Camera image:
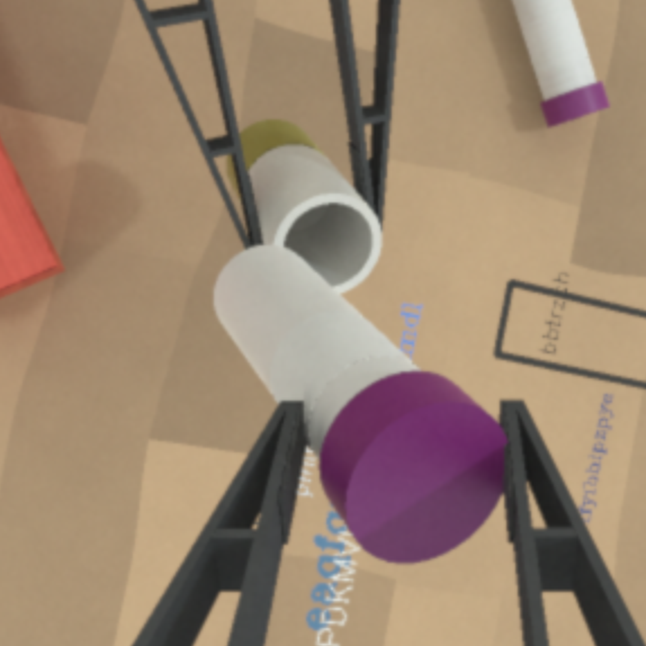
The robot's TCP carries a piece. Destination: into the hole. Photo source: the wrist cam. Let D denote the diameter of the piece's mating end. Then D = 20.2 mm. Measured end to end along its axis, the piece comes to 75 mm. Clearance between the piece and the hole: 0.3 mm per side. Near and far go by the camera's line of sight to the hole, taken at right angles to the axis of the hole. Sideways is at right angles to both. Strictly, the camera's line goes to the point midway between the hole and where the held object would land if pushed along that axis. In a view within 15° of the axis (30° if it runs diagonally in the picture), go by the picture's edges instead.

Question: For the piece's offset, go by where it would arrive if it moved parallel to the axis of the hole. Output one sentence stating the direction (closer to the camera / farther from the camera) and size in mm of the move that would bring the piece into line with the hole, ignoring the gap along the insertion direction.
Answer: Move it 9.0 mm farther from the camera.

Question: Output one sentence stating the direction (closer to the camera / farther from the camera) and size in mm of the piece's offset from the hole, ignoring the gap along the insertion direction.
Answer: The piece is 9.0 mm closer to the camera.

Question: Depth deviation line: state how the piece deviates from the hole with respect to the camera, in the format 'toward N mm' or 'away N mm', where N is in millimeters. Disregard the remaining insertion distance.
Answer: toward 9.0 mm

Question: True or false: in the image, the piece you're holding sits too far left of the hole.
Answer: True

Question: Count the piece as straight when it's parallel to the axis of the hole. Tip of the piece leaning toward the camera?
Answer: No

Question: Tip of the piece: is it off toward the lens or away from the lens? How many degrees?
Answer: Away from the lens, 3°

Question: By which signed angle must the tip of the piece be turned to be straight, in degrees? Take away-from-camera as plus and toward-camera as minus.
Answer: -3°

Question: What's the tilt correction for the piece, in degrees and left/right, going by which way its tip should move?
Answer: 7° right
